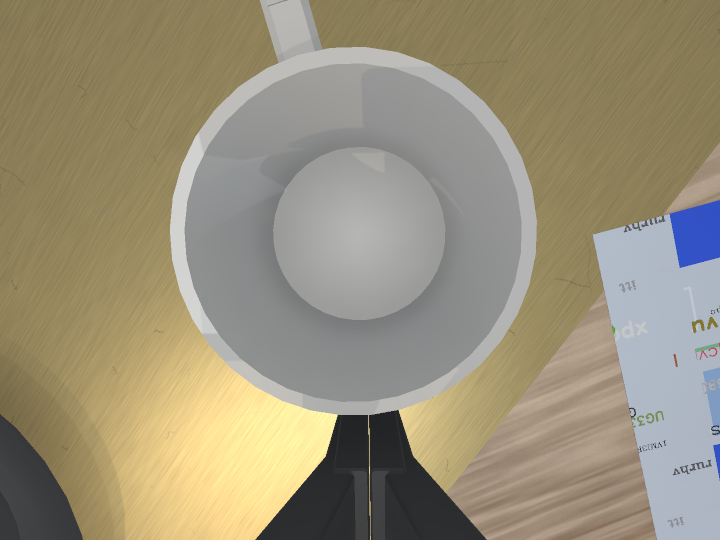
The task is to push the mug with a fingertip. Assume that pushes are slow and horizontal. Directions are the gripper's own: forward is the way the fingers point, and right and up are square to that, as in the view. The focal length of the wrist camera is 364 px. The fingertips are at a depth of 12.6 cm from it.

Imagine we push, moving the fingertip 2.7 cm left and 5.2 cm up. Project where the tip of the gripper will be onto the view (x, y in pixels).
(286, 284)

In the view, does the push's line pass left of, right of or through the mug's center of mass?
Left of it

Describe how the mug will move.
It slides, and turns clockwise by about 20° (seen from above).

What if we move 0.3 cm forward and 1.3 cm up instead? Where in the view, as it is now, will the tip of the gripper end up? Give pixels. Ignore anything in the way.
(368, 394)

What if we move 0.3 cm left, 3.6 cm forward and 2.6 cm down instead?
(363, 442)

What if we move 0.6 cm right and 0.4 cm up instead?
(387, 422)

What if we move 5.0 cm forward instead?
(368, 375)

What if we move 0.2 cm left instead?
(364, 433)

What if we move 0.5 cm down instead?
(369, 447)

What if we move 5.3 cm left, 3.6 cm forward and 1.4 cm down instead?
(250, 418)

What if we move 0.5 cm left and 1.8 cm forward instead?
(355, 407)
